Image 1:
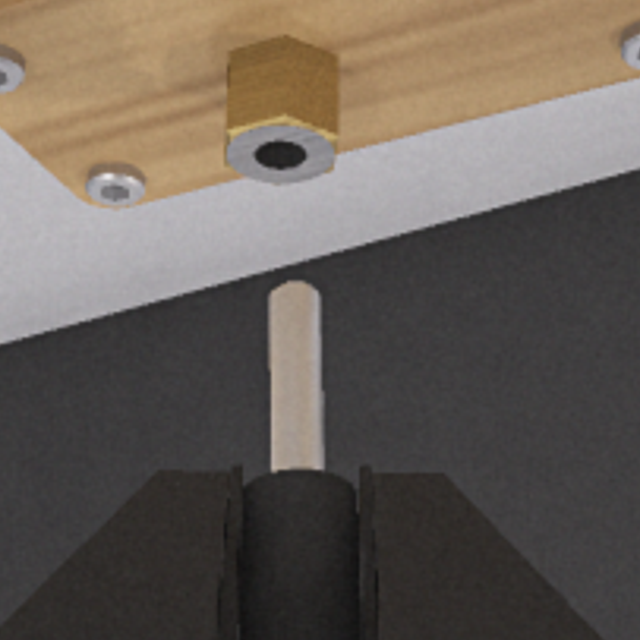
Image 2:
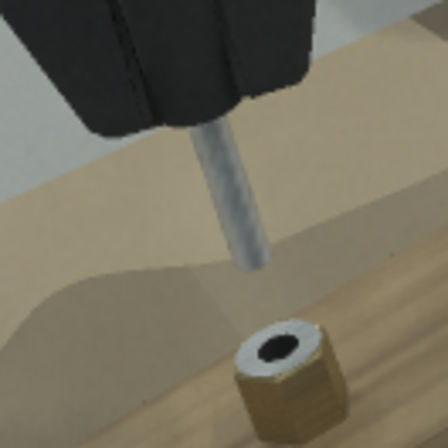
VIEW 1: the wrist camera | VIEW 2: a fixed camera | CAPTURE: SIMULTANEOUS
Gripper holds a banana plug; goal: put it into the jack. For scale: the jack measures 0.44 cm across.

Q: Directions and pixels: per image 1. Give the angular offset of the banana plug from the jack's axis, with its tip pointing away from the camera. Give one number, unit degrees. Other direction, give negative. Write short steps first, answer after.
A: Tip at (294, 291)
20 mm back along its center line: (298, 520)
If it were straight, that would be at (291, 528)
The difference has a component of 7.6 px towards the camera
At about 5.19 px/mm, that's 7.6 / 5.19 = 1.5 mm
Its rear end leans asin(1.5 / 20) = 4° that way, so its tip points away from the camera
So: +4
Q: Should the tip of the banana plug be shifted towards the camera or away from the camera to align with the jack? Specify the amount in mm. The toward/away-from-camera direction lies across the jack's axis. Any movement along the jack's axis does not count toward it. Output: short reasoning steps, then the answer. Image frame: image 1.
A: Image 1: tip at (294, 291), jack at (280, 154)
Image 2: tip at (255, 264), jack at (278, 348)
Let g be the gap along the axis, d the offset away from image 1's camera, and s the offset to the right in image 1
s ≈ 1.3 mm
In image 1 it looks 10.9 mm out along the axis: 0.84 g + 0.54 d = 10.9
In image 2 it looks 8.4 mm out along the axis: 0.85 g - 0.52 d - 0.1 s = 8.4
Solving: g = 11.5 mm, d = 2.3 mm
So: towards, 2.3 mm
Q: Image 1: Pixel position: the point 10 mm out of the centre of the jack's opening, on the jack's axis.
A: (278, 260)
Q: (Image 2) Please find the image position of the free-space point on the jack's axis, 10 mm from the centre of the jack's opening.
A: (246, 267)
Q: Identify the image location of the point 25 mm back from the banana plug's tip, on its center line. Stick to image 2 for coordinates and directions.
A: (180, 41)
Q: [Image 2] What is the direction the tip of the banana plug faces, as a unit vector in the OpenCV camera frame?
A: [0.26, 0.90, 0.36]
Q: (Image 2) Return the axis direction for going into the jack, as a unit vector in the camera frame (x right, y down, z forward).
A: [0.28, 0.86, 0.42]
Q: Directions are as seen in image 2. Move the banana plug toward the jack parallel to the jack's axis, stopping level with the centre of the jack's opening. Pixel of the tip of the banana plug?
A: (291, 357)
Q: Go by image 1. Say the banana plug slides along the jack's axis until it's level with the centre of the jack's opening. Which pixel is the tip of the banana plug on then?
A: (296, 169)
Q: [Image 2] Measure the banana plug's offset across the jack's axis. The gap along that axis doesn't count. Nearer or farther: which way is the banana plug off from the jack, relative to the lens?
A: Nearer
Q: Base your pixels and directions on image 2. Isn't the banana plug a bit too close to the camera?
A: Yes
